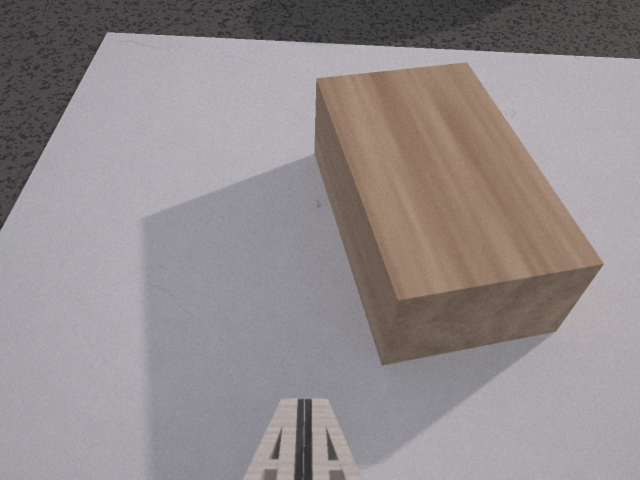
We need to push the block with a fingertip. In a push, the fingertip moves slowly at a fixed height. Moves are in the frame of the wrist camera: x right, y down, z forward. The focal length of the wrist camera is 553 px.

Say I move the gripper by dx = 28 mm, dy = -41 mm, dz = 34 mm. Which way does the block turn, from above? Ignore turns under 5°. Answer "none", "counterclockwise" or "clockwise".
counterclockwise

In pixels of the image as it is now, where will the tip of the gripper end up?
[404, 247]

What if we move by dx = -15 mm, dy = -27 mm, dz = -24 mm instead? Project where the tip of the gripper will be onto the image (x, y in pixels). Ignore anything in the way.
[214, 329]

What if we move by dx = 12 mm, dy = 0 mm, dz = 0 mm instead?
[358, 433]

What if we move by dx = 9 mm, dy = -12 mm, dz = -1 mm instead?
[343, 379]

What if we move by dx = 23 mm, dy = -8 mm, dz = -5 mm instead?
[411, 406]
